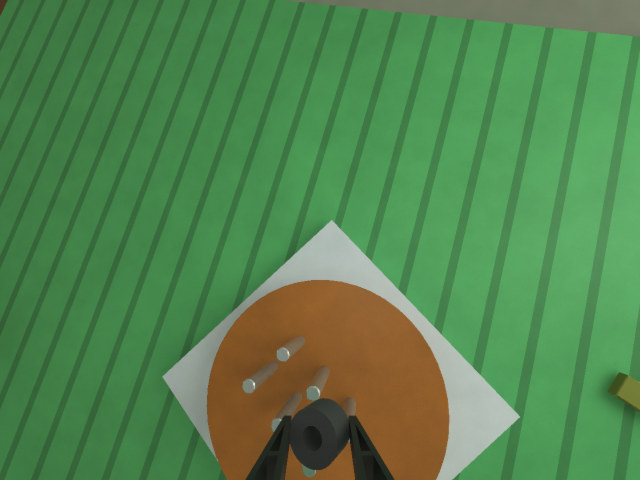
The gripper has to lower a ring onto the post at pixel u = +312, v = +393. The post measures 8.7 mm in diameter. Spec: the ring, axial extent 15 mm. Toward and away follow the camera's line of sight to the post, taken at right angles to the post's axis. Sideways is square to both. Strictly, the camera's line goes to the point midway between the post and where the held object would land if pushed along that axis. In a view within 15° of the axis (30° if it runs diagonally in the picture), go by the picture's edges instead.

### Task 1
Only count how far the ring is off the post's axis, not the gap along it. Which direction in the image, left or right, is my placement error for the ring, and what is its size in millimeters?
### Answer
Right, 12.9 mm
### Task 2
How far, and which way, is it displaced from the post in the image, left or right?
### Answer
12.9 mm right
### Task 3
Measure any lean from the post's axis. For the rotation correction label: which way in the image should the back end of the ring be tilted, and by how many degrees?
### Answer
Right, 17°
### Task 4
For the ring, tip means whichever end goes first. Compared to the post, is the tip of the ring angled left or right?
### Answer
Right.
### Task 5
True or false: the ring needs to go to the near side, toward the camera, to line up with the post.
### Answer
False
